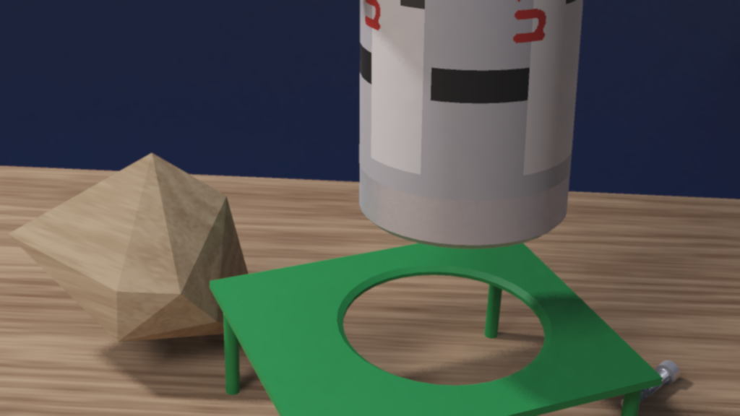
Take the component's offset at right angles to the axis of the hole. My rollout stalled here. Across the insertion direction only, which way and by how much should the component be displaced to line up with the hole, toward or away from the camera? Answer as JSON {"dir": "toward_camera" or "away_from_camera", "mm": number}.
{"dir": "away_from_camera", "mm": 5.6}
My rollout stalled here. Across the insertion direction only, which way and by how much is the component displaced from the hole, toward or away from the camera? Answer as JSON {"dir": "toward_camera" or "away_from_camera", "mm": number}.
{"dir": "toward_camera", "mm": 5.6}
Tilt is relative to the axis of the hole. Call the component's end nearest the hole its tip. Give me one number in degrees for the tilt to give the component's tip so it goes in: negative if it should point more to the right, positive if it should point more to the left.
+2°
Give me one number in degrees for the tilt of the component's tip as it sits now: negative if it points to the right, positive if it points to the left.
-2°
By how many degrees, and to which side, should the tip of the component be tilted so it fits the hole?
2° to the left
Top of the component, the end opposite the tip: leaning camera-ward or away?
Away
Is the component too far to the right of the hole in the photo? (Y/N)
Y
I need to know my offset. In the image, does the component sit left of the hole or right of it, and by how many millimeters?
Right of it, 3.0 mm
